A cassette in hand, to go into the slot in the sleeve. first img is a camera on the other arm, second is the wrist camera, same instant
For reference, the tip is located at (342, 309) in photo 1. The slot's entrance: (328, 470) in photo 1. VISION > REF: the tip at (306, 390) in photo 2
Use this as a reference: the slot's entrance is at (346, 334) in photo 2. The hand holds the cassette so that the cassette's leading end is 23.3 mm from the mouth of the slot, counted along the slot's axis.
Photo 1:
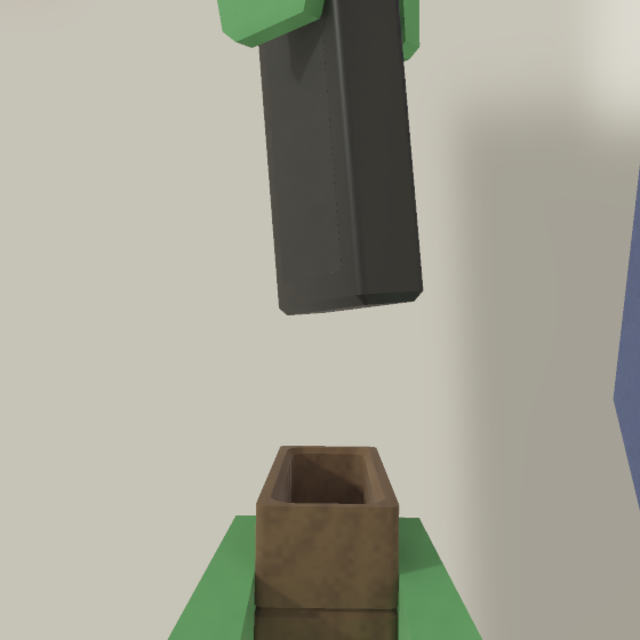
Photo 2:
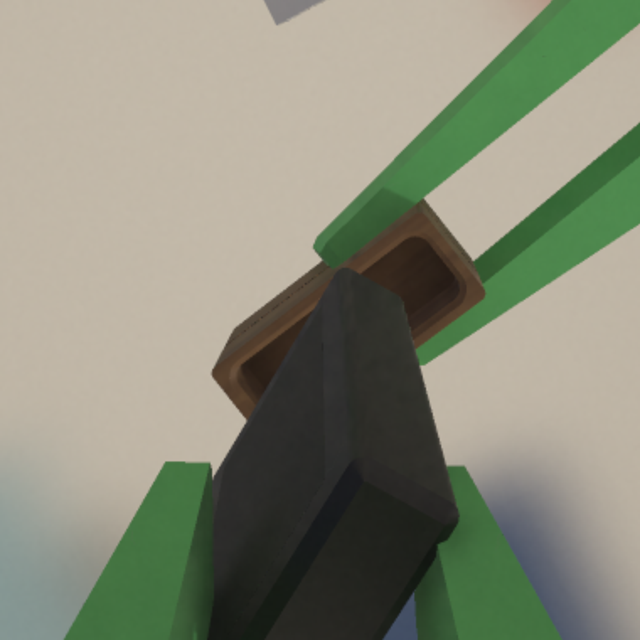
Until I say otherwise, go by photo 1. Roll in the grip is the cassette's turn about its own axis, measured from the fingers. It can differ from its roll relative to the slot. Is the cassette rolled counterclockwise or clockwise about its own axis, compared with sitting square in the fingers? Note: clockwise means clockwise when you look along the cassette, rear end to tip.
clockwise

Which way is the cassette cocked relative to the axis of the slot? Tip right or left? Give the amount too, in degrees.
right, 5.3 deg

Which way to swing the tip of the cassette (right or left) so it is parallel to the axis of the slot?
left

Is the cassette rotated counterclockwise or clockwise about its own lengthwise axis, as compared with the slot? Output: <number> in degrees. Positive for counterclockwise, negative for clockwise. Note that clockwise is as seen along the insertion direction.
21.4

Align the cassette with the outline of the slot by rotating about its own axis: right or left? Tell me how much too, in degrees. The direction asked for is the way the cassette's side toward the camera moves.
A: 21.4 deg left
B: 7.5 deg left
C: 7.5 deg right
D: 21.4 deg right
A

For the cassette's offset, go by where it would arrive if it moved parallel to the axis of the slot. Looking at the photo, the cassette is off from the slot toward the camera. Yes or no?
No
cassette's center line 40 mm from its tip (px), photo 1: (321, 50)
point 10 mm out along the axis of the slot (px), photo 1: (328, 400)
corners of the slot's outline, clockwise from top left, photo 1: (293, 447), (363, 448), (378, 502), (277, 500)
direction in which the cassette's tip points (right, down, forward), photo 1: [0.08, 1.00, -0.04]
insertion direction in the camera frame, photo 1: [-0.01, 1.00, -0.05]
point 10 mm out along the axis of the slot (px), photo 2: (343, 353)
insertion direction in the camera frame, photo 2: [0.10, -0.09, 0.99]
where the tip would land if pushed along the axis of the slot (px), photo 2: (317, 340)
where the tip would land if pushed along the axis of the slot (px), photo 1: (340, 464)

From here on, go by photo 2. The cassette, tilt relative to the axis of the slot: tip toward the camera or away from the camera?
toward

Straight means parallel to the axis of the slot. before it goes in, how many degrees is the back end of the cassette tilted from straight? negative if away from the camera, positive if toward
-3.2°
